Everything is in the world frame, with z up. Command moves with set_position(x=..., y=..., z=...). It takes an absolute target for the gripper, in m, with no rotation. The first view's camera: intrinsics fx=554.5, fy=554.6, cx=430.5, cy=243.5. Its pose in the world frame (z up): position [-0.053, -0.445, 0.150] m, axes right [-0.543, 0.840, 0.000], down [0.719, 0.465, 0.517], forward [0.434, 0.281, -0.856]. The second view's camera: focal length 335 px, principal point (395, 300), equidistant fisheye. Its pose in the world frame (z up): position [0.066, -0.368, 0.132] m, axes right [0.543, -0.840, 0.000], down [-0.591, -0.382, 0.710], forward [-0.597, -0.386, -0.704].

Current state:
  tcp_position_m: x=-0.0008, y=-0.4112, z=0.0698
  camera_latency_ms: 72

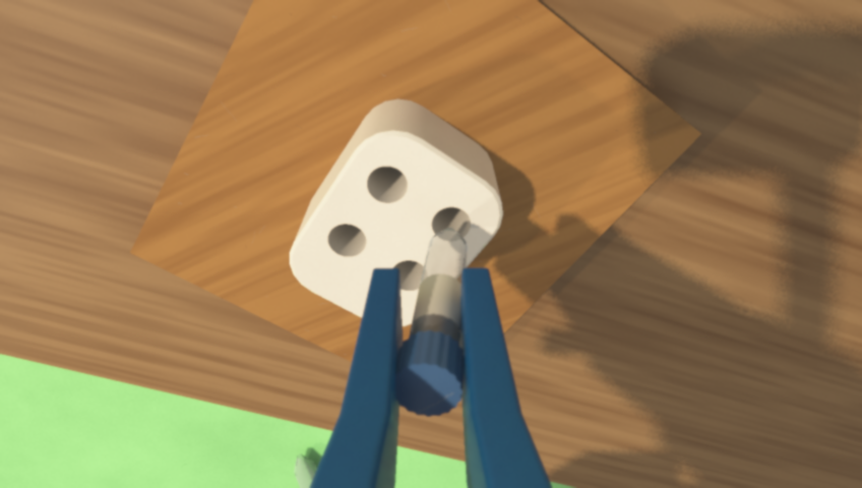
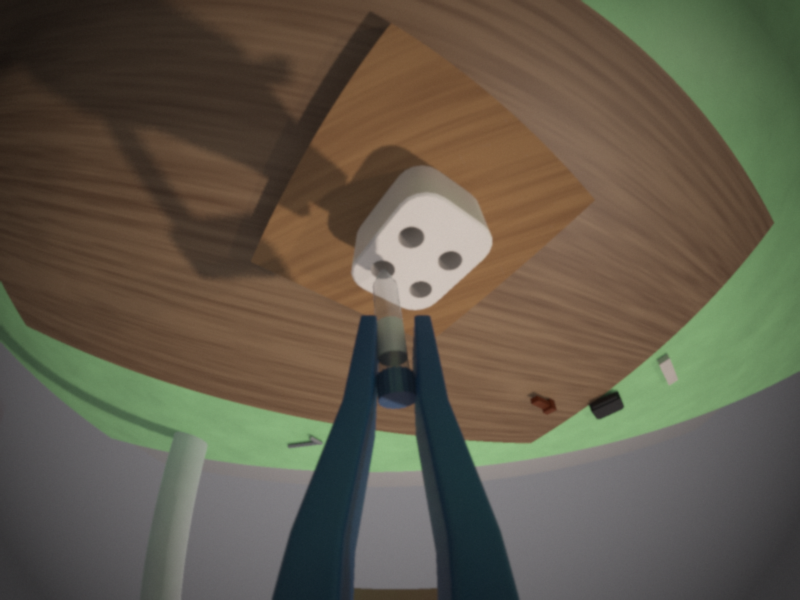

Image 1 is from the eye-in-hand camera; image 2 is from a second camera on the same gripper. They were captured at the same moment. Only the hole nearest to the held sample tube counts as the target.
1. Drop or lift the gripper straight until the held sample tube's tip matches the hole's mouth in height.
set_position(x=-0.0008, y=-0.4112, z=0.0679)

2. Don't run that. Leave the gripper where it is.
set_position(x=-0.0008, y=-0.4112, z=0.0698)
